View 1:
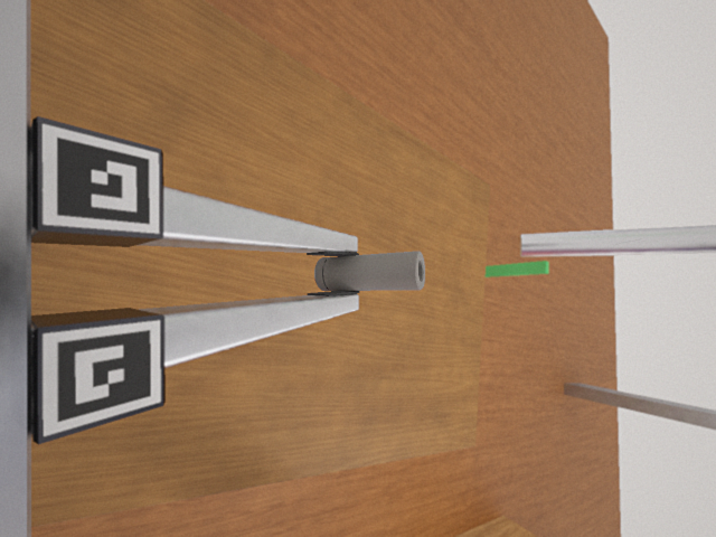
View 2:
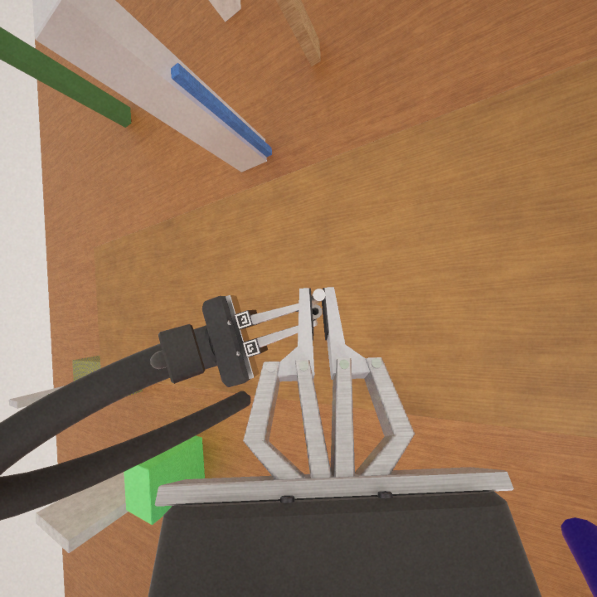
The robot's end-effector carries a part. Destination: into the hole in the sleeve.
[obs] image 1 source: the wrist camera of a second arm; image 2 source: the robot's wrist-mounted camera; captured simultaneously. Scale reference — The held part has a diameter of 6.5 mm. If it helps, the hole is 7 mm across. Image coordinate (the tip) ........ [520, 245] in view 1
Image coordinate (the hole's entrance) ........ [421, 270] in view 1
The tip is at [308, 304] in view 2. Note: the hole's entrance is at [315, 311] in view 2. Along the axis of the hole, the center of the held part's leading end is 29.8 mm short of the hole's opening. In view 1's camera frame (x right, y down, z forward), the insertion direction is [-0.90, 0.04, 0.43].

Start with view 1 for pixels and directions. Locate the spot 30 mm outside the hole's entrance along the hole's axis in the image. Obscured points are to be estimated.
[521, 266]
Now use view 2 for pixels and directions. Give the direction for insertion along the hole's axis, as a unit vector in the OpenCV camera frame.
[-0.01, 0.11, 0.99]
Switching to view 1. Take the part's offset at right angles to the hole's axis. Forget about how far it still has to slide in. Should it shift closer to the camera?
No
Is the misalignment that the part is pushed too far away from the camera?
No
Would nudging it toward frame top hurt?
Yes
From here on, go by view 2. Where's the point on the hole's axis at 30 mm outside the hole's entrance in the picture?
[317, 309]
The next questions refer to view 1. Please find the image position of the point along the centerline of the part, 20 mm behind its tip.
[610, 242]
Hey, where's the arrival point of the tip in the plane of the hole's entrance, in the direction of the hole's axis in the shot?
[416, 252]
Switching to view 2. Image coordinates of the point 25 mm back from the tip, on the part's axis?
[311, 302]
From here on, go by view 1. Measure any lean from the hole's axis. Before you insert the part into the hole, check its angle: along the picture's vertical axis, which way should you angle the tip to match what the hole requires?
Down
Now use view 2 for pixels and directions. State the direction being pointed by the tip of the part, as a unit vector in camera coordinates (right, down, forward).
[-0.04, 0.08, 1.00]
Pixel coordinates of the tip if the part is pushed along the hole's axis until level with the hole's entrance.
[307, 307]
